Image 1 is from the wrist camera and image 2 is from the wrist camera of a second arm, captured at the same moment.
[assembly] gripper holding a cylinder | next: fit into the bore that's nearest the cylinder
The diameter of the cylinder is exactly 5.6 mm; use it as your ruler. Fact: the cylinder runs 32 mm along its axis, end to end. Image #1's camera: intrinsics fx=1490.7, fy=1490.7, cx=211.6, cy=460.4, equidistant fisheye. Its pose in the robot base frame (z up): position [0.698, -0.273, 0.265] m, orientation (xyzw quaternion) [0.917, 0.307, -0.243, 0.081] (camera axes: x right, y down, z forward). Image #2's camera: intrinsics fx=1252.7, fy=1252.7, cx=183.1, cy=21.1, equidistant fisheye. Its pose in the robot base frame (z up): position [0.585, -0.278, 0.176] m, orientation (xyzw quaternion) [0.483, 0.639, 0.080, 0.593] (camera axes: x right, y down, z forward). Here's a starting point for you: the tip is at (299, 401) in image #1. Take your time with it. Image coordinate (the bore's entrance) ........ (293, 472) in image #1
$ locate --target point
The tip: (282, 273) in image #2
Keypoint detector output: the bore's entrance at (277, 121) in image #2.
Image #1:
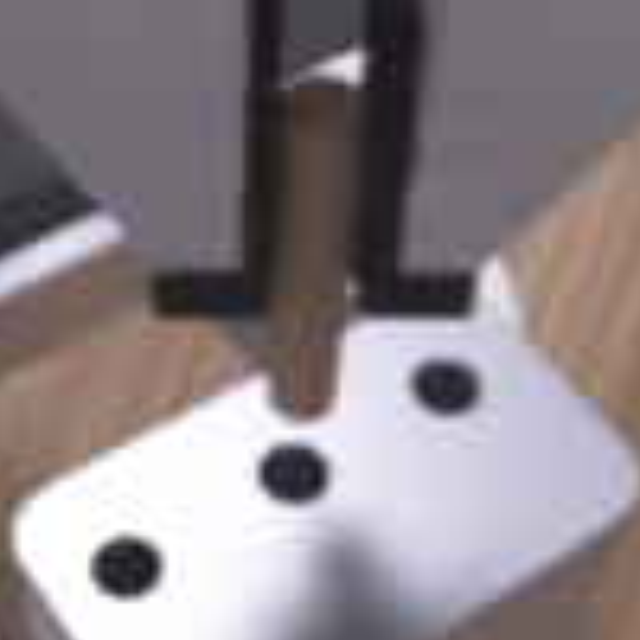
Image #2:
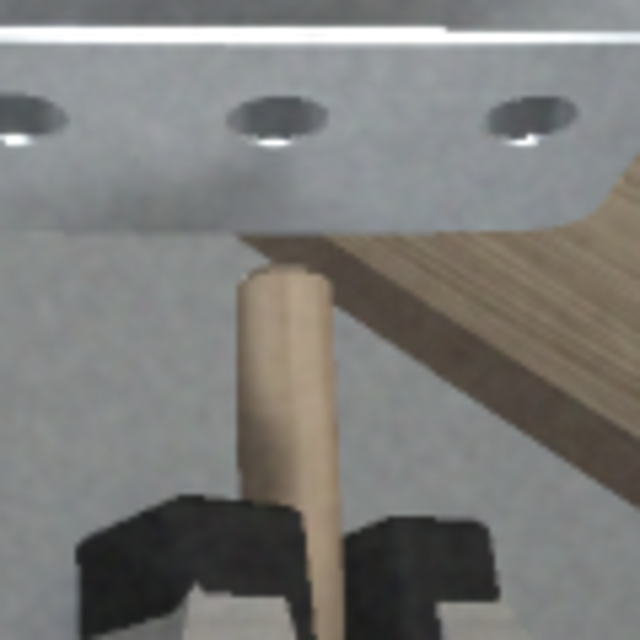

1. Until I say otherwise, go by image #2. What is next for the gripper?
It's lined up and straight, so slide it straight in.
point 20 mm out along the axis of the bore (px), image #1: (306, 321)
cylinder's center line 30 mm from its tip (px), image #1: (323, 117)
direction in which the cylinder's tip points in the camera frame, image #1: [0.00, 0.55, 0.83]
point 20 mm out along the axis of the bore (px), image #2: (287, 437)
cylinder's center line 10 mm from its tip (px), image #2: (287, 439)
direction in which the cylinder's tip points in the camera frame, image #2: [0.00, -0.85, 0.53]
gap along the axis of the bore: 10.1 mm
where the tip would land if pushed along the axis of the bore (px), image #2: (277, 121)
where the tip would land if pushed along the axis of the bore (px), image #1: (293, 472)
